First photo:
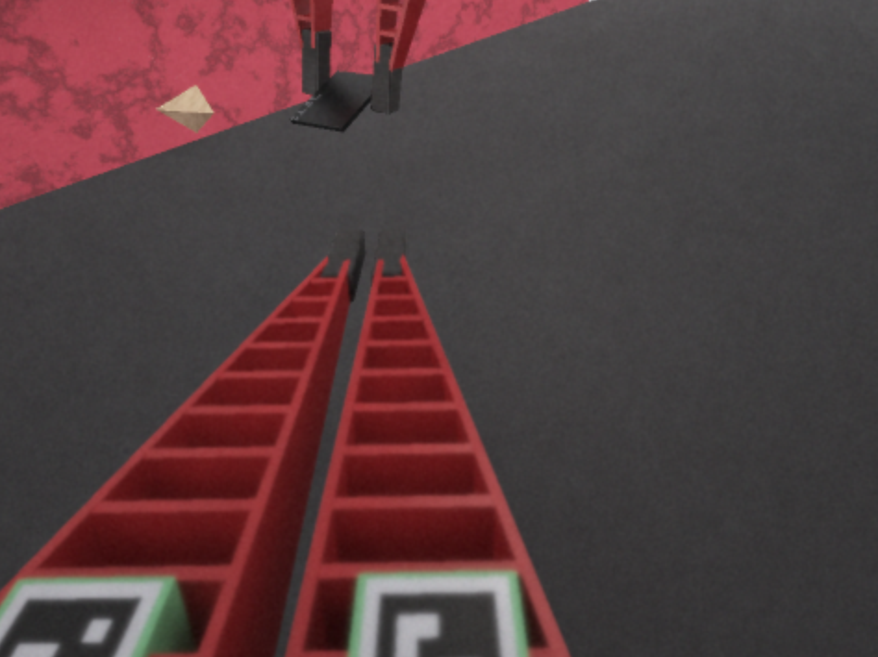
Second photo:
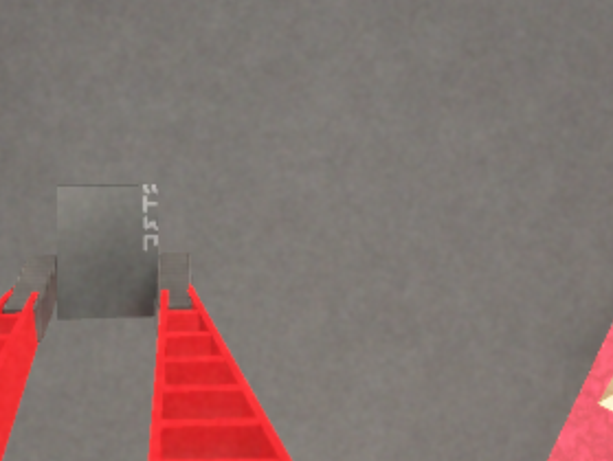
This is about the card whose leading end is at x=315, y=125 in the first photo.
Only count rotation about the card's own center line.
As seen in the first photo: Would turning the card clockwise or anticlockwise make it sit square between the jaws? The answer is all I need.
Clockwise
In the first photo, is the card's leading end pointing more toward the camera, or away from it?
Toward
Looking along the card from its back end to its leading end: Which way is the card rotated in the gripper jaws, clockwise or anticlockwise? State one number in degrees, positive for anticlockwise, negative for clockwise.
-6.7
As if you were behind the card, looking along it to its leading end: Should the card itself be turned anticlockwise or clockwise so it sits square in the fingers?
Anticlockwise
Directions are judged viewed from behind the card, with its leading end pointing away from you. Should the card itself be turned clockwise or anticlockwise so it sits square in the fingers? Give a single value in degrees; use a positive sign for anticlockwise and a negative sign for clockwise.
6.7
